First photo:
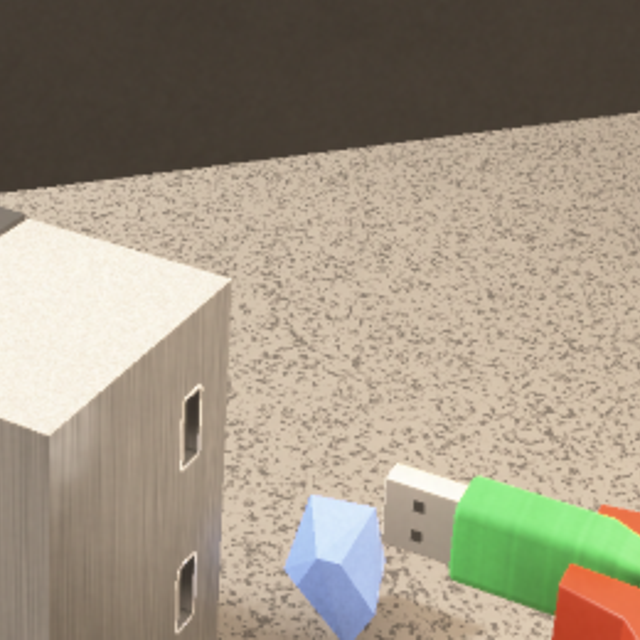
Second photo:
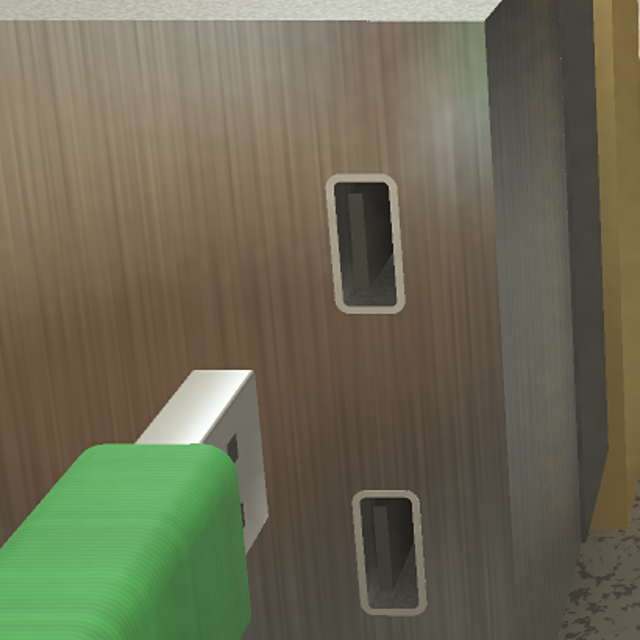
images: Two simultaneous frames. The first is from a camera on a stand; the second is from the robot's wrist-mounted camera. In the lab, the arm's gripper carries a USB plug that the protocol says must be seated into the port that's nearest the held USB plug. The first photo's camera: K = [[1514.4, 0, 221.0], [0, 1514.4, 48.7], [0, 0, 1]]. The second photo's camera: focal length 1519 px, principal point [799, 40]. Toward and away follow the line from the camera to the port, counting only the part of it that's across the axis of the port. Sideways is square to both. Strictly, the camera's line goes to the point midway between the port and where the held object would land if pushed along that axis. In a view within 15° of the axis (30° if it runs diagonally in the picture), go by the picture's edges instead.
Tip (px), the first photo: [388, 502]
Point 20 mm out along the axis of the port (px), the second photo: [297, 339]
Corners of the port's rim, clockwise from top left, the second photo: [333, 181], [388, 181], [397, 306], [343, 306]
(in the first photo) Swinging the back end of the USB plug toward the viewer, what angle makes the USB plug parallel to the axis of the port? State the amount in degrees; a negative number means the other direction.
+1
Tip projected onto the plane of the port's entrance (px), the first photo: [191, 432]
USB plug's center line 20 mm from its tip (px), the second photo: [115, 614]
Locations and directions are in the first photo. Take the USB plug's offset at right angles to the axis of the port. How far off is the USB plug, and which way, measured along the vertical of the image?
1 mm toward the bottom
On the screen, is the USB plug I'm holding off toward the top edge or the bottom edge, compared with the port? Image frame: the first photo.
bottom
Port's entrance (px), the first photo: [191, 427]
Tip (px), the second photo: [231, 444]
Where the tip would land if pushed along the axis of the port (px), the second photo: [366, 254]
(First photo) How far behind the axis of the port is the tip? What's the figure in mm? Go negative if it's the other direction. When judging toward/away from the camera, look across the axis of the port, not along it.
+1
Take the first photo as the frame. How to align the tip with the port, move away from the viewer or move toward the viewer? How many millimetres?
Toward, 1 mm
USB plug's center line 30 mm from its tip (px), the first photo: [579, 565]
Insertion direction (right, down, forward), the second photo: [0.00, -0.26, 0.97]
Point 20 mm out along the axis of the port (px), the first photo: [300, 466]
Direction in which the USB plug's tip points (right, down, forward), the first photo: [-0.89, -0.18, 0.43]
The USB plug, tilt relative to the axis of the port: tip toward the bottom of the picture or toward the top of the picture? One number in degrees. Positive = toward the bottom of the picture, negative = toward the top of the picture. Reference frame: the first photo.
+1
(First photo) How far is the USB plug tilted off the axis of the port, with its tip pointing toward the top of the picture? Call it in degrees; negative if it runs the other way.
-1
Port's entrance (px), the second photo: [365, 244]
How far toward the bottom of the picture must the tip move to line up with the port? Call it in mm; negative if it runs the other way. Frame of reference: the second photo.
-1
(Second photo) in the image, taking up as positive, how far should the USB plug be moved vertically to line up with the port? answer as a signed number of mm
+1 mm
